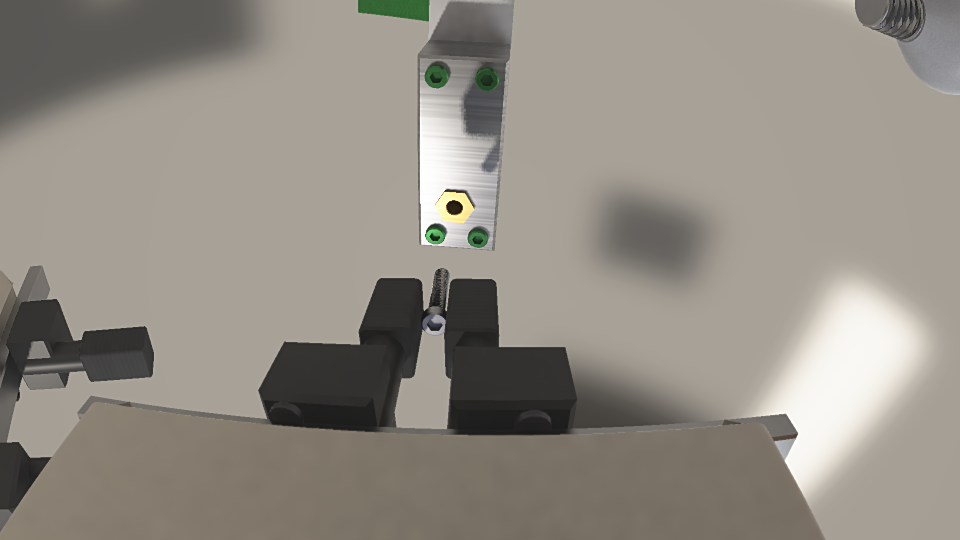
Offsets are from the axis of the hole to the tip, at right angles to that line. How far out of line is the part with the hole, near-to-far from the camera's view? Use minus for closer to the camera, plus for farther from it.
+3.3 mm
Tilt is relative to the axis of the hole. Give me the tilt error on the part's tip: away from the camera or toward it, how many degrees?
Away from the camera, 11°
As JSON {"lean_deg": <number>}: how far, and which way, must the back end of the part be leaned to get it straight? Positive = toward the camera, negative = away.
{"lean_deg": -11}
